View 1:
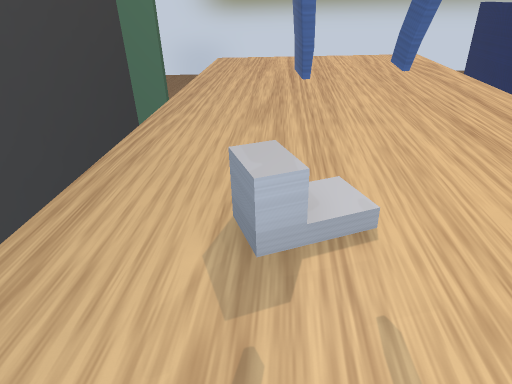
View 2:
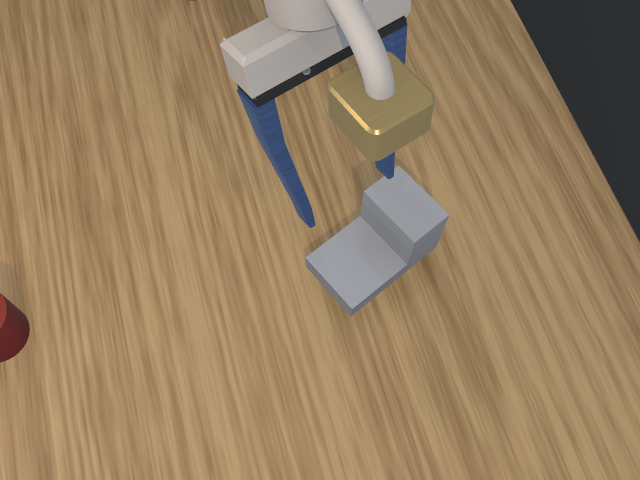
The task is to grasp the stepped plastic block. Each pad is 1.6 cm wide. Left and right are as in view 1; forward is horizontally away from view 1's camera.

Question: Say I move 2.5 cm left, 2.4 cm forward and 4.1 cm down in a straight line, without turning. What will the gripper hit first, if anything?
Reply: Nothing
